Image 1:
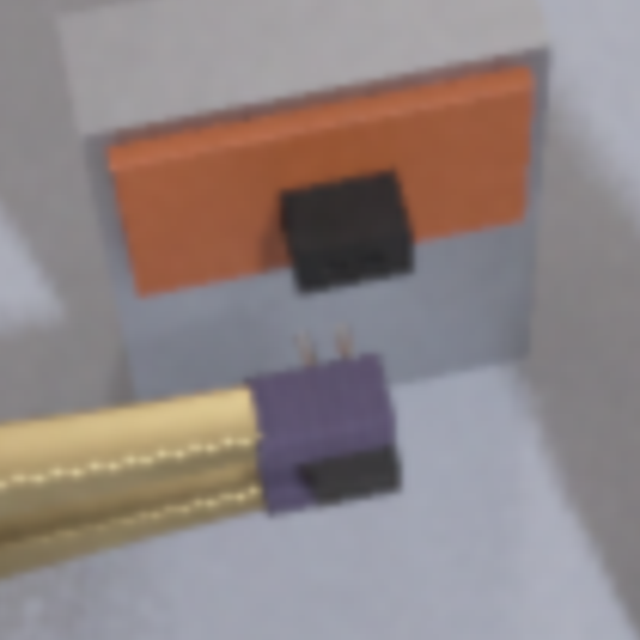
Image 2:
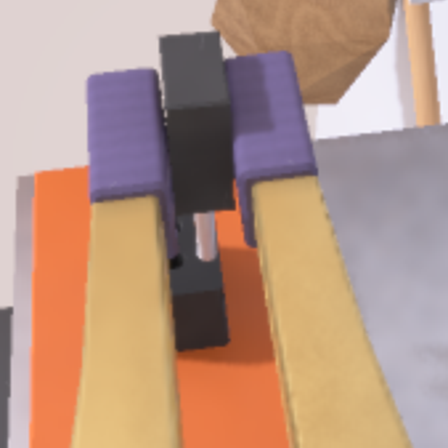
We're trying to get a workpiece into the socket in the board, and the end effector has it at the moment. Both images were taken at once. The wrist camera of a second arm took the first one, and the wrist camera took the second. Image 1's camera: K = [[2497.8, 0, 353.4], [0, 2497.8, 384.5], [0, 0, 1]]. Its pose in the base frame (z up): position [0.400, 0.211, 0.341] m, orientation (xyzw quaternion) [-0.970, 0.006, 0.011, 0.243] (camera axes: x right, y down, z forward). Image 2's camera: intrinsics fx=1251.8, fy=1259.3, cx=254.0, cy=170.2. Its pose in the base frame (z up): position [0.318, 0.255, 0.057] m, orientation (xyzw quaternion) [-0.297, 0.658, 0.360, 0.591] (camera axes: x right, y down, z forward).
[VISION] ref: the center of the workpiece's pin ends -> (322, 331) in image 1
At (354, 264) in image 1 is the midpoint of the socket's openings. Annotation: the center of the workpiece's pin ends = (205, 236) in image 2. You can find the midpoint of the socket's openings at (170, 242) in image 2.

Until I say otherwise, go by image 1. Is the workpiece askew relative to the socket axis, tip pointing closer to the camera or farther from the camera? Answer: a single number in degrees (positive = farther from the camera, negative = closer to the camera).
-2.2
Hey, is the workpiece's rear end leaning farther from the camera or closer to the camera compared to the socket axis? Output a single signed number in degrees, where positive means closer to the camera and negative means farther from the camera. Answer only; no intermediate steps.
-2.2
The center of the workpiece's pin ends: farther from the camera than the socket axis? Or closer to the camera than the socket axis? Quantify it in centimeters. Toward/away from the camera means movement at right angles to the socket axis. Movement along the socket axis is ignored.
0.35 cm farther
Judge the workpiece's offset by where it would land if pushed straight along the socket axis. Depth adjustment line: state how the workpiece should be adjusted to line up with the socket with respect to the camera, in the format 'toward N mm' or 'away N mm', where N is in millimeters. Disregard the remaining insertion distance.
toward 3.5 mm
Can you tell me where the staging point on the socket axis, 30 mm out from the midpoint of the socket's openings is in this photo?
(406, 466)
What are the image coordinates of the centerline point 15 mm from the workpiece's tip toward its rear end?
(346, 433)
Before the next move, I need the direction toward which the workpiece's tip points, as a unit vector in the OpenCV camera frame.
[-0.21, -0.88, 0.43]
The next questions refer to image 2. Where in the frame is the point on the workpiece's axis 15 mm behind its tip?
(197, 132)
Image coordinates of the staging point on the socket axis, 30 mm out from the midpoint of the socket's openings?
(138, 34)
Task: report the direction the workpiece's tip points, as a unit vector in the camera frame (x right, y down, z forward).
[0.02, 0.73, 0.69]
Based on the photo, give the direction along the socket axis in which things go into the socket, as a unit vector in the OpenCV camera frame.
[0.06, 0.72, 0.69]
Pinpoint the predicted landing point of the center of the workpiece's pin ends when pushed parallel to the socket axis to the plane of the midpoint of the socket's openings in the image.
(210, 276)
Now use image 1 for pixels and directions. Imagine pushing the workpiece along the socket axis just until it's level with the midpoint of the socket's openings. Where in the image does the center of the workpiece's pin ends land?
(311, 289)
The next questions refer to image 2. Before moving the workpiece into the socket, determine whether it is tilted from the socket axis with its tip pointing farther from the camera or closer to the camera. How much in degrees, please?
0.0°
